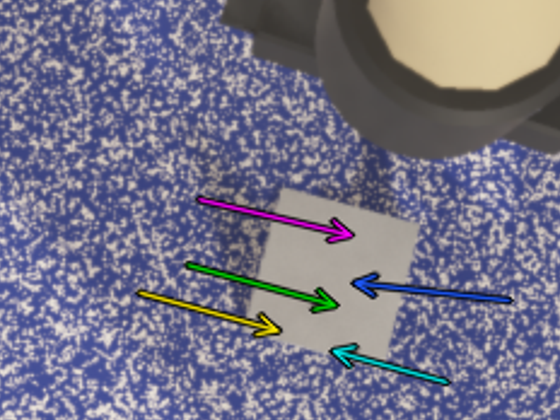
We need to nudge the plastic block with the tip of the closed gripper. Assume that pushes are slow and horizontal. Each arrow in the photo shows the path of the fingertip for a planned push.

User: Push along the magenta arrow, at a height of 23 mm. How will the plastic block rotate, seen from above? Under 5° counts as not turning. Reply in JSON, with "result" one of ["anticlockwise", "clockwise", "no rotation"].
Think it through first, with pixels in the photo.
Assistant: The push goes from [199, 199] to [350, 235].
In the photo, it goes mostly right.
The center of mass is at [327, 280].
The push's line passes above the center of mass.
Pushing right, above the center of mass, turns it clockwise.
Answer: {"result": "clockwise"}
